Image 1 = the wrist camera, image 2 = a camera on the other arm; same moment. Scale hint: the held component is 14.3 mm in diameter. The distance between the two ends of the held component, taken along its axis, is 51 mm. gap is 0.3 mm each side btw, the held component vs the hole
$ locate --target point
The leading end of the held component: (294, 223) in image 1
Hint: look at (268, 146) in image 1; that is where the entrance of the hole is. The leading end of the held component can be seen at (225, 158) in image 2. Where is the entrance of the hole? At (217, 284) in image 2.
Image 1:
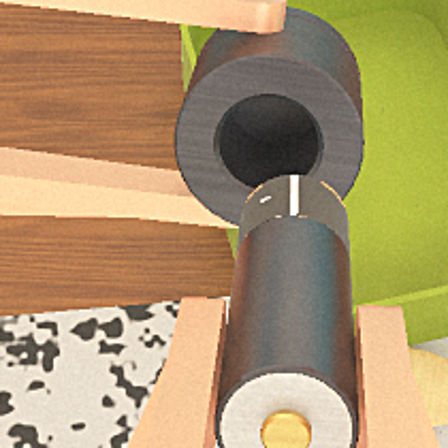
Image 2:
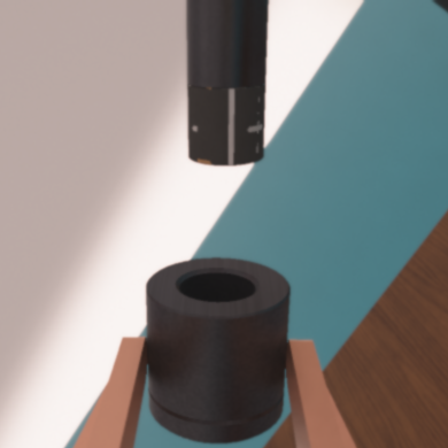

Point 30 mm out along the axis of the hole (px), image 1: (257, 229)
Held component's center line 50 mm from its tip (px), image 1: (286, 430)
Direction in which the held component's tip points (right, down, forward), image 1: [0.08, -0.38, 0.92]
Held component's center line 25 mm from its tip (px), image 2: (227, 15)
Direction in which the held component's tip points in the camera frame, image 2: [0.02, 0.91, 0.41]
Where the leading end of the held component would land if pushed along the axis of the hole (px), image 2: (223, 274)
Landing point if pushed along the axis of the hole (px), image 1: (299, 158)
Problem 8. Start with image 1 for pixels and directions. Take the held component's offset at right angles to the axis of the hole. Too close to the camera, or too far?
Too far.
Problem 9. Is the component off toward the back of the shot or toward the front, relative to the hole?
Toward the back
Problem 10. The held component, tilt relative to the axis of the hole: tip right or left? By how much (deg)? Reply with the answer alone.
Left, 1°
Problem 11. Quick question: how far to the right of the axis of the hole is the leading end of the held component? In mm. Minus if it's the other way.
4.7
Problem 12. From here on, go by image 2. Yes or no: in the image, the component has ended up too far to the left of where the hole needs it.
No
